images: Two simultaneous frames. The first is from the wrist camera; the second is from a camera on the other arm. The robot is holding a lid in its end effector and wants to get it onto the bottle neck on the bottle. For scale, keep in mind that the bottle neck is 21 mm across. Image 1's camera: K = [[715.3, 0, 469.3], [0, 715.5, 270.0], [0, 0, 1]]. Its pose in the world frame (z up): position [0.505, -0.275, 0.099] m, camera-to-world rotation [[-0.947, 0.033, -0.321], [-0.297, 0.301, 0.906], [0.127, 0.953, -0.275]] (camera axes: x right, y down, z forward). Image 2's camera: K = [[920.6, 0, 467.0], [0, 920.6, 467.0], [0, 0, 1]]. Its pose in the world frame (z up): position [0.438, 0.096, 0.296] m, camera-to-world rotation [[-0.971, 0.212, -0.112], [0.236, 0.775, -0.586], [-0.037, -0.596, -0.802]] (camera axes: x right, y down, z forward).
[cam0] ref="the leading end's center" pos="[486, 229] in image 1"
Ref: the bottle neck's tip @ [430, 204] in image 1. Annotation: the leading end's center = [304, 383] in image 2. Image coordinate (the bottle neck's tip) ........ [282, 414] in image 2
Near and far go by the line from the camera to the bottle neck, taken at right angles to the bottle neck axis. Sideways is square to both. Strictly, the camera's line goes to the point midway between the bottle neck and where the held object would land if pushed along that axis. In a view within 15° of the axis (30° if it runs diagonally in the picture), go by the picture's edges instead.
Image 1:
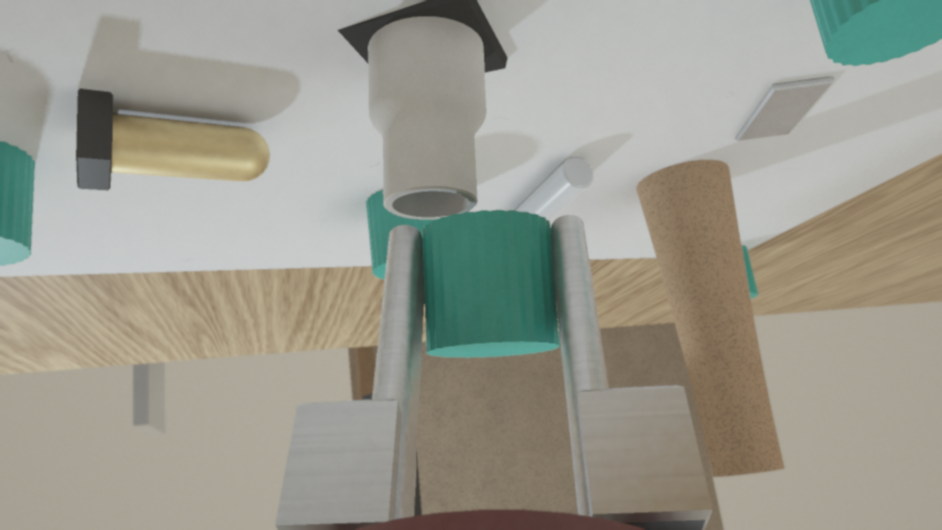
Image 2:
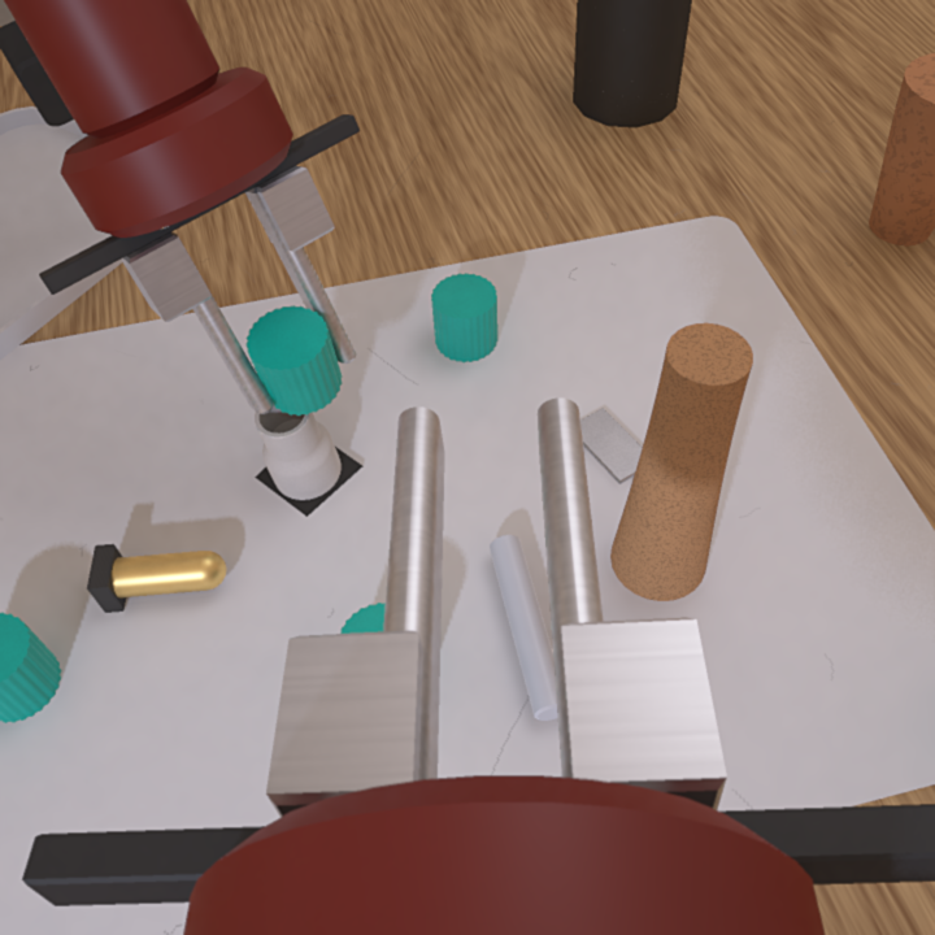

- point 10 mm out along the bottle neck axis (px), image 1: [432, 247]
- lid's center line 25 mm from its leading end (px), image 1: [492, 343]
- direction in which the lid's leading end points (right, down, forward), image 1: [-0.05, -0.98, 0.22]
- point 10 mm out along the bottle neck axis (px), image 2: [274, 397]
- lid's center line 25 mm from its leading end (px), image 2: [287, 339]
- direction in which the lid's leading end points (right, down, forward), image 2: [0.07, 0.52, 0.85]
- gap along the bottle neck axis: 7 mm
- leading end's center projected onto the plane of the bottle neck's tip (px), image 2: [308, 394]
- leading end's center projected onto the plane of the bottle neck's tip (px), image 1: [484, 199]

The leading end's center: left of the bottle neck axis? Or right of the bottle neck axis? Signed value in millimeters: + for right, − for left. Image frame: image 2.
+12

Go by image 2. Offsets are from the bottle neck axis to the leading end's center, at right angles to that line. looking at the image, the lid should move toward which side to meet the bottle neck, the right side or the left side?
the left side

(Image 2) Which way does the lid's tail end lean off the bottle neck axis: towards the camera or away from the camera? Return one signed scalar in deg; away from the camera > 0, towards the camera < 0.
-2.0

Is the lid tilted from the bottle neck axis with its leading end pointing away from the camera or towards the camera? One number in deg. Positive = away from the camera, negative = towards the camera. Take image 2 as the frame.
+2.0

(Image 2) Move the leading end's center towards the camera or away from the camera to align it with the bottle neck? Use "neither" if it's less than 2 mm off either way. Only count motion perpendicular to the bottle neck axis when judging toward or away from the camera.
towards

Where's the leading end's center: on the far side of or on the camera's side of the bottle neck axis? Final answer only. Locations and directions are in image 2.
far side

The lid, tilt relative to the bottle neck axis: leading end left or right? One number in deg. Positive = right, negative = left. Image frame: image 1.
-0.3
